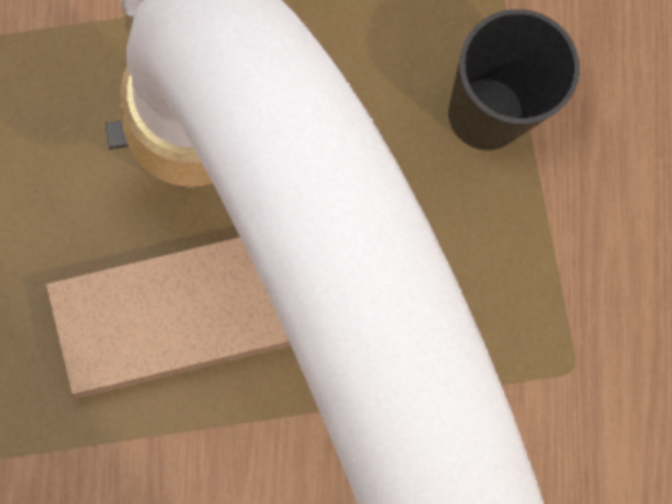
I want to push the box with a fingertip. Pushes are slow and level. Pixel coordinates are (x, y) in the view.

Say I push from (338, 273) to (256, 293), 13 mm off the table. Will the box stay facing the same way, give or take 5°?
Yes.

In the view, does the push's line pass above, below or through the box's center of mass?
Through it

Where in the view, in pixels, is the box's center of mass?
(172, 314)

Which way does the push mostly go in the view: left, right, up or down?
left
